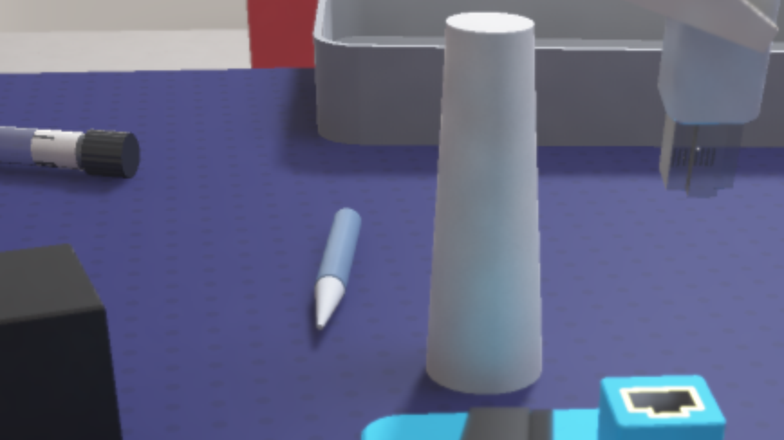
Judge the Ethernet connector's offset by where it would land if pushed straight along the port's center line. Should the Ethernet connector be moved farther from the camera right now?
No
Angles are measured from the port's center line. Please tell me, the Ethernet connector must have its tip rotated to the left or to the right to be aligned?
To the right.
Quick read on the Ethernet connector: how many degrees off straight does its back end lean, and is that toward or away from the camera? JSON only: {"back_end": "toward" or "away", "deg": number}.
{"back_end": "toward", "deg": 15.9}
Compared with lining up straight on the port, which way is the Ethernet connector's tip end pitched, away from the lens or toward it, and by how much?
Away from the lens, 15.9°
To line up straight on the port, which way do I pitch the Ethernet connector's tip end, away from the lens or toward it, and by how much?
Toward the lens, 15.9°
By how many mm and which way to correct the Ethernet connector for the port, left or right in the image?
2.4 mm left
